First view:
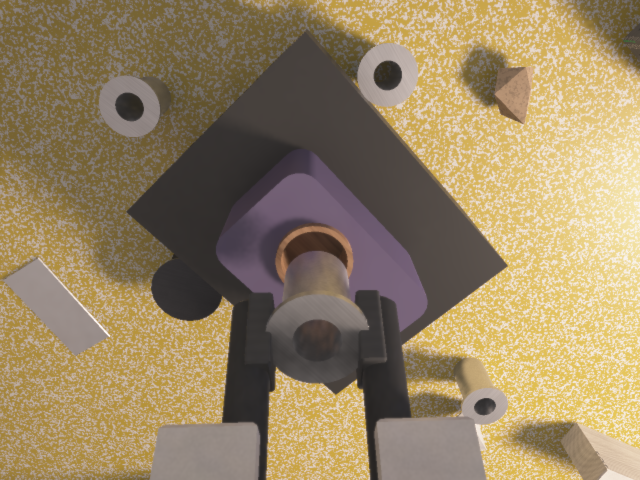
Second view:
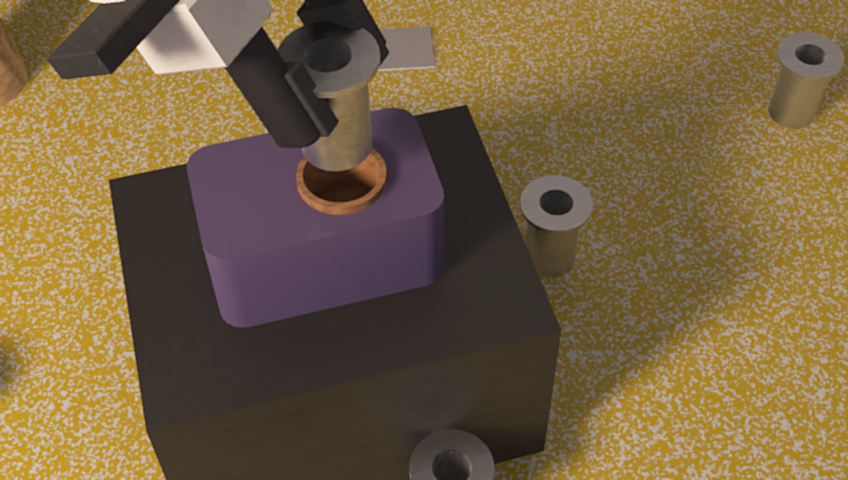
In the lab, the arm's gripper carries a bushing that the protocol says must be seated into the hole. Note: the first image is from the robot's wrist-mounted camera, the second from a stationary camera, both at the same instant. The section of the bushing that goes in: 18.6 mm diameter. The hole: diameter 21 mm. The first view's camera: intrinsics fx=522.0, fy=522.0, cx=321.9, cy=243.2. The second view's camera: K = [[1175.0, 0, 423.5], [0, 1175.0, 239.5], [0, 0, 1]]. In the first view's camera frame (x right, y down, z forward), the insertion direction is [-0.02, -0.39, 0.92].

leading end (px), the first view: (316, 279)
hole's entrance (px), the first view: (314, 262)
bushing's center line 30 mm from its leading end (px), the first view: (317, 336)
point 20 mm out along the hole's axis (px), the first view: (314, 292)
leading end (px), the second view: (337, 144)
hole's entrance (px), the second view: (341, 172)
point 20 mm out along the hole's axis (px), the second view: (336, 121)
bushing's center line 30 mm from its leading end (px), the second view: (328, 60)
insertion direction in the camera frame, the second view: [0.01, 0.61, 0.79]
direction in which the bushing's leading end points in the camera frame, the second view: [0.01, 0.61, 0.79]
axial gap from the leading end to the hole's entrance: 11.9 mm
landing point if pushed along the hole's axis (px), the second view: (340, 174)
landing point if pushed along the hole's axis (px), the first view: (316, 262)
